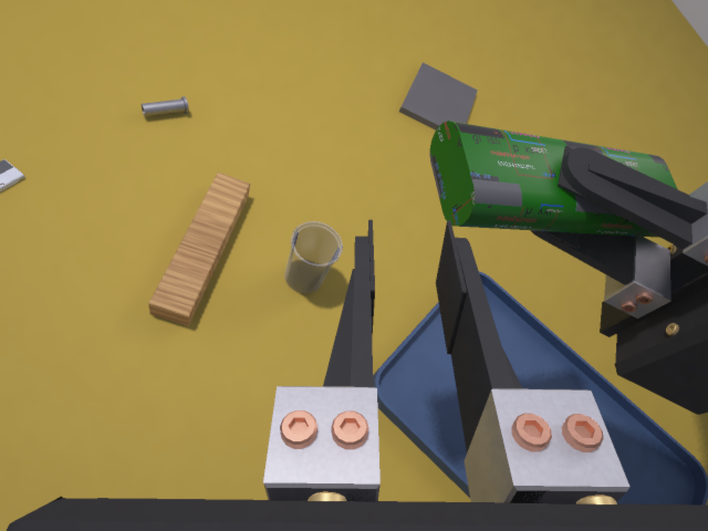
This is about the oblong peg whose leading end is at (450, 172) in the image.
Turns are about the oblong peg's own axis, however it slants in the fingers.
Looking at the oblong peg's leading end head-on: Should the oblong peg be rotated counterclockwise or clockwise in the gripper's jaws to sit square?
counterclockwise

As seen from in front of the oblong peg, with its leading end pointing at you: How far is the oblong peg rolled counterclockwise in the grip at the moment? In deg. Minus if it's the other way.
-7.7

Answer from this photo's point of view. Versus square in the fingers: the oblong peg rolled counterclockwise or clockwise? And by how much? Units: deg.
7.7 degrees clockwise
